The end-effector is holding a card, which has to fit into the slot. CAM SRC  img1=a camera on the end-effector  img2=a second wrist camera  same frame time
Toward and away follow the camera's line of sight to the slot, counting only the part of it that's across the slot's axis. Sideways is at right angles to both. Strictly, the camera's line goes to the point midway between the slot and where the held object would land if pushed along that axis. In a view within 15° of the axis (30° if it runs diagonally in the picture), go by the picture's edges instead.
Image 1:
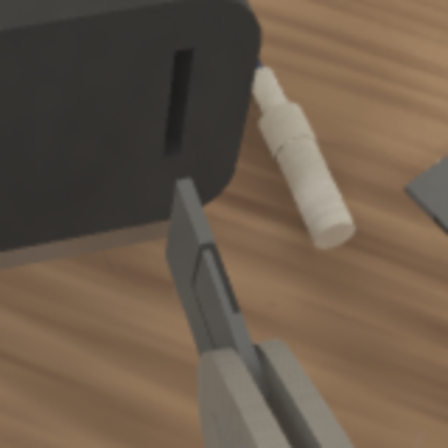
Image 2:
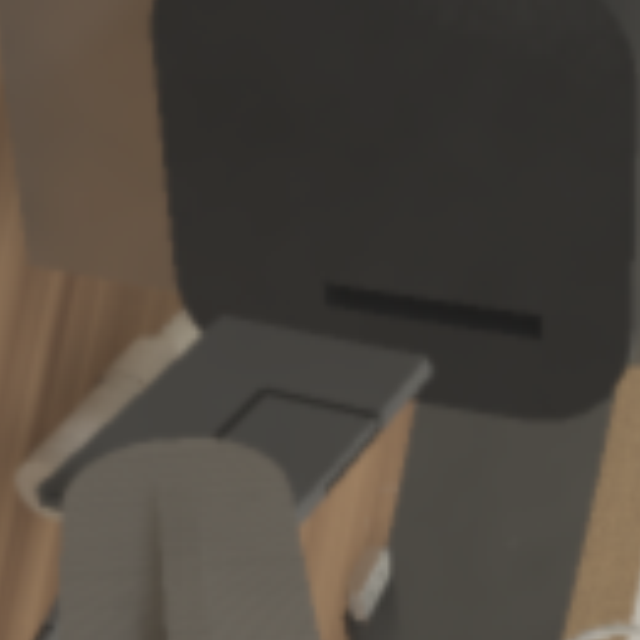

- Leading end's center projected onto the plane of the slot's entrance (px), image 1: (145, 133)
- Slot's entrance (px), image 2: (430, 311)
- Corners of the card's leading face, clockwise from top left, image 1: (175, 180), (190, 176), (176, 251), (164, 254)
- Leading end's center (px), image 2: (324, 343)
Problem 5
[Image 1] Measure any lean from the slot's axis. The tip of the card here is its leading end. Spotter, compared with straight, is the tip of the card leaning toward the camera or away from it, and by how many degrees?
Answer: Toward the camera, 8°
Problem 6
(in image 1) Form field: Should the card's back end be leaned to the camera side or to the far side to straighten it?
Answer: The back end should be leaned 8° to the camera side.
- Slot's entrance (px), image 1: (177, 106)
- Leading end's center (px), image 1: (176, 218)
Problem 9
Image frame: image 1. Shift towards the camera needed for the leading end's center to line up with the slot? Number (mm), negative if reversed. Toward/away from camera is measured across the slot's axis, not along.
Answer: +3.6
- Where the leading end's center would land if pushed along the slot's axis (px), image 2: (383, 266)
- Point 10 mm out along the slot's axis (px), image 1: (197, 156)
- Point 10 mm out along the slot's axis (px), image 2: (397, 358)
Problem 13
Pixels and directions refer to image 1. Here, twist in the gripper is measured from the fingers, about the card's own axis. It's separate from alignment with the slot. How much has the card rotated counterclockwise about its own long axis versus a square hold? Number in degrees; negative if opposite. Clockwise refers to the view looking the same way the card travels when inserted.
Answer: +3
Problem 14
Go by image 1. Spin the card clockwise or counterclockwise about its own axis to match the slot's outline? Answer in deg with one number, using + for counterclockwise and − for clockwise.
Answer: -3
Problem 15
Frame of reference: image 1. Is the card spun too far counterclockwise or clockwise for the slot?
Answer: Counterclockwise
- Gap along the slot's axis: 16.4 mm
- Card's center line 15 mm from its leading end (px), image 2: (244, 426)
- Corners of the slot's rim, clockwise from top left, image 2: (323, 282), (540, 315), (540, 339), (324, 305)
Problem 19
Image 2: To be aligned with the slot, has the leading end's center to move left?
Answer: No
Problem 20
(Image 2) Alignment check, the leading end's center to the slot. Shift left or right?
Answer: Right
